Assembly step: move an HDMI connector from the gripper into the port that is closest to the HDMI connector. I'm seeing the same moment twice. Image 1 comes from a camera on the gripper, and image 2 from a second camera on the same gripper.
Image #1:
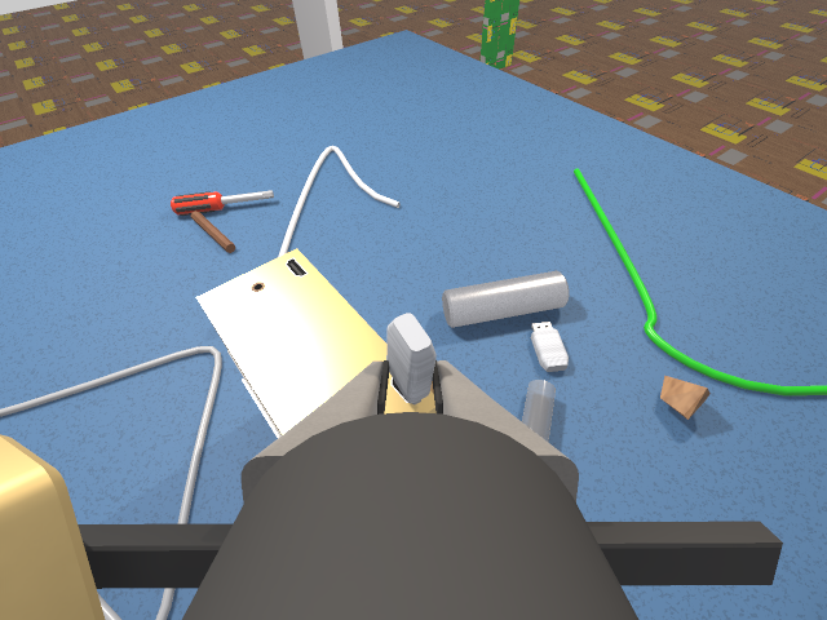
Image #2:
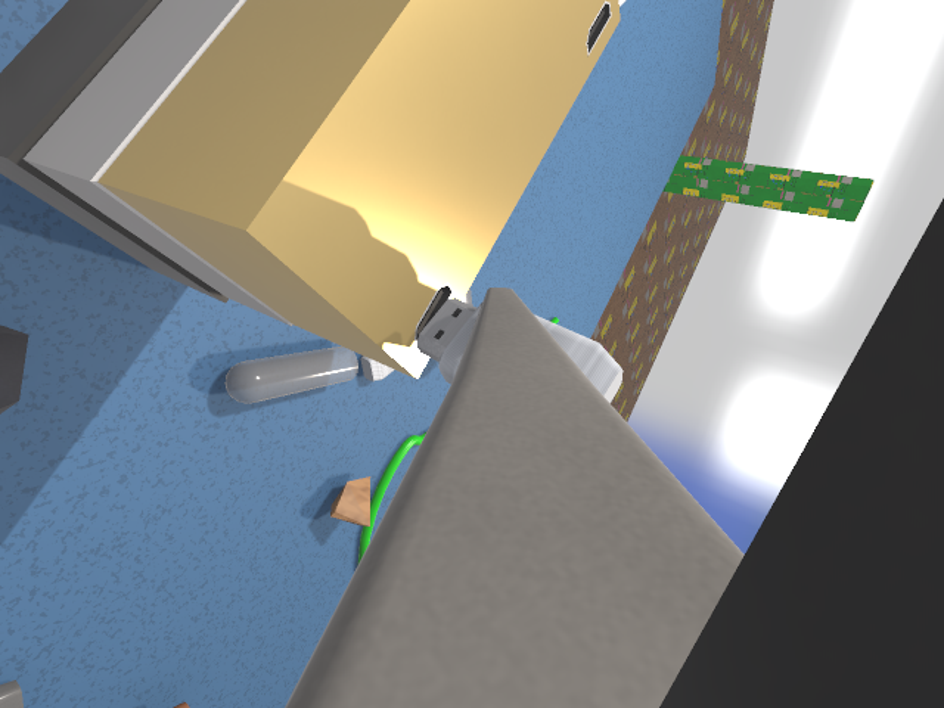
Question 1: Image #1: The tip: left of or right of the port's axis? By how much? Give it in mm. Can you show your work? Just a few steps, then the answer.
Tip at (406, 390), port at (404, 389)
Gap along the axis ≈ 1.9 mm
Pushed straight in, it lands at (407, 392)
Its miss has a component of 2.5 px right
Scale that way ≈ 2.54 px/mm
Offset = 2.5 / 2.54 = 1.0 mm
So: 1.0 mm right

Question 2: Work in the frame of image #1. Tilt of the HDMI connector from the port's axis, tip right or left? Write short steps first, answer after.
Tip at (406, 390)
30 mm back along its center line: (410, 348)
If it were straight, that would be at (403, 344)
The difference has a component of 7.0 px right
At about 2.97 px/mm, that's 7.0 / 2.97 = 2.4 mm
Its rear end leans asin(2.4 / 30) = 5° that way, so its tip points left
So: left

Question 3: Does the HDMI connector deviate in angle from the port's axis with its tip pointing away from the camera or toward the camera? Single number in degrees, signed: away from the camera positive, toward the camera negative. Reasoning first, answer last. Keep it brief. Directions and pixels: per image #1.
Tip at (406, 390)
30 mm back along its center line: (410, 348)
If it were straight, that would be at (403, 344)
The difference has a component of 4.1 px toward the camera
At about 2.42 px/mm, that's 4.1 / 2.42 = 1.7 mm
Its rear end leans asin(1.7 / 30) = 3° that way, so its tip points away from the camera
So: 3

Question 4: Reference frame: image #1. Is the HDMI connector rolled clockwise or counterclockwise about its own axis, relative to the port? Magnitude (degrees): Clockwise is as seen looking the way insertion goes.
8° clockwise

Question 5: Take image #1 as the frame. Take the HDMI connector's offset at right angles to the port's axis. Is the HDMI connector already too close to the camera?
Yes

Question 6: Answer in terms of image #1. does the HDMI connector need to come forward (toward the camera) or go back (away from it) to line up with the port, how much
back, 1.4 mm
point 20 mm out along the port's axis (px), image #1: (401, 361)
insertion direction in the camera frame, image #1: [0.03, 0.65, 0.76]
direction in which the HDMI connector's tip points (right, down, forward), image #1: [-0.05, 0.61, 0.79]
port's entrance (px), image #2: (432, 312)
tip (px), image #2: (435, 322)
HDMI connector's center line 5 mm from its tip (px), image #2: (453, 330)
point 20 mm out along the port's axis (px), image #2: (511, 340)
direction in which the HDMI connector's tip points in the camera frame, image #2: [-0.79, -0.41, 0.46]
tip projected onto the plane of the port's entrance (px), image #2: (429, 319)

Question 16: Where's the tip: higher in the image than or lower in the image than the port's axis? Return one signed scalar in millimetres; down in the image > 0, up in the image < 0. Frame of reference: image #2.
1.6

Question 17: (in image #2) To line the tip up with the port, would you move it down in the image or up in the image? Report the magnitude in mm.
1.6 mm up
